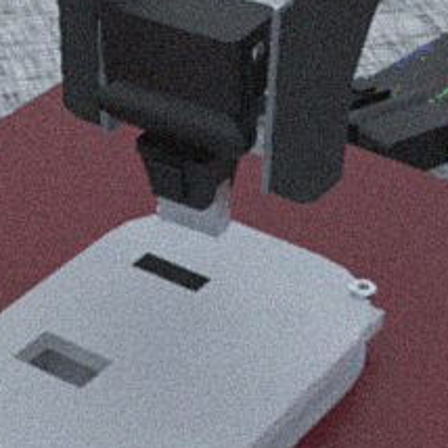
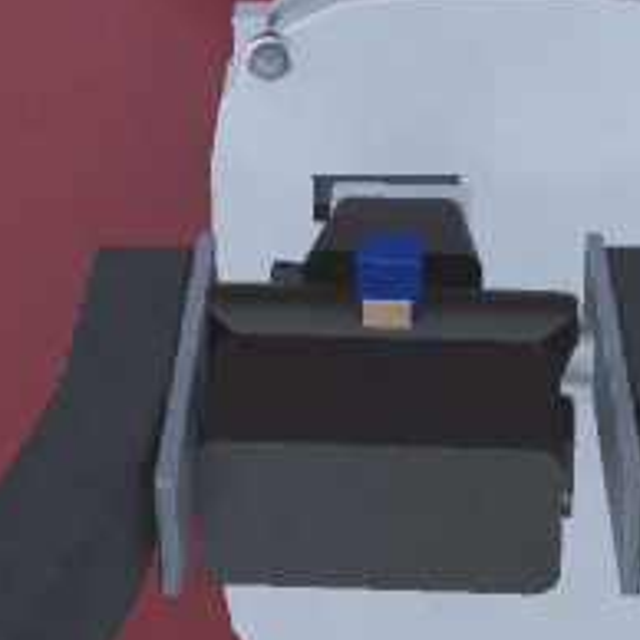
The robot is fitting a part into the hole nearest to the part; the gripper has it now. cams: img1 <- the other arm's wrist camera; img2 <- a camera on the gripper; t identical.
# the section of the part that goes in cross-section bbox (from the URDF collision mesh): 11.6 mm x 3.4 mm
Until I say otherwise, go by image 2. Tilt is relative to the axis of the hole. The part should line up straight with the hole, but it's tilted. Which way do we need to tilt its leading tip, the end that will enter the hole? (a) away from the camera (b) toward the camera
a
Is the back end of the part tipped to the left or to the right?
left
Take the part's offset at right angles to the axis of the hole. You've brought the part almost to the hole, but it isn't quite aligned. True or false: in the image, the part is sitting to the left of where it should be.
False
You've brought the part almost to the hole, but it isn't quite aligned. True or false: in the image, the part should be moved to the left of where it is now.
True
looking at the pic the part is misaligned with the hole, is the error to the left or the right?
to the right
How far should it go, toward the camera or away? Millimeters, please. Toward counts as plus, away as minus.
-4 mm
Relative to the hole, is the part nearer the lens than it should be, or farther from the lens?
Nearer
